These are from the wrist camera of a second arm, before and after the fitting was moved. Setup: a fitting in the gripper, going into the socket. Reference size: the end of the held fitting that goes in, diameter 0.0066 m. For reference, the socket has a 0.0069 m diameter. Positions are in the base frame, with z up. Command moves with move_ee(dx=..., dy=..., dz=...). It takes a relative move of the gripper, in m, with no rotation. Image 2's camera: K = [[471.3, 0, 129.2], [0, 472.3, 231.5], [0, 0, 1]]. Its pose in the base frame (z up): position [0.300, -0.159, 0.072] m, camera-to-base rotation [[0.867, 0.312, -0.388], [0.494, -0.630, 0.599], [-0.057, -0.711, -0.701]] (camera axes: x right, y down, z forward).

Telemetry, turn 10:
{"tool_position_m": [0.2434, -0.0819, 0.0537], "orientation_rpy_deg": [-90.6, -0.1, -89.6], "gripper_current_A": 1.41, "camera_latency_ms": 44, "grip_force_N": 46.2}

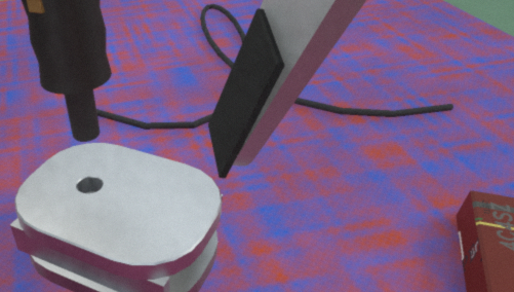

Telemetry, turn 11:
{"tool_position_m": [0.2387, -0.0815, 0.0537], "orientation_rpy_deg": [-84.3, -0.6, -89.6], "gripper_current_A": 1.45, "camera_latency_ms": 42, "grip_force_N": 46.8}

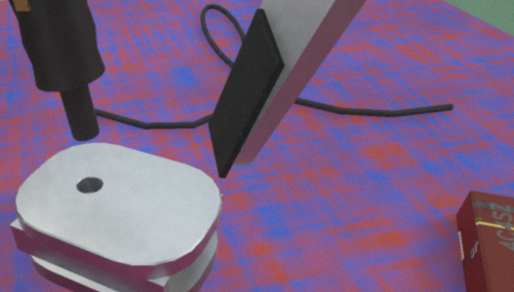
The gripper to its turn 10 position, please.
move_ee(dx=0.0047, dy=-0.0004, dz=0.0000)
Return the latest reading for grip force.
46.8 N
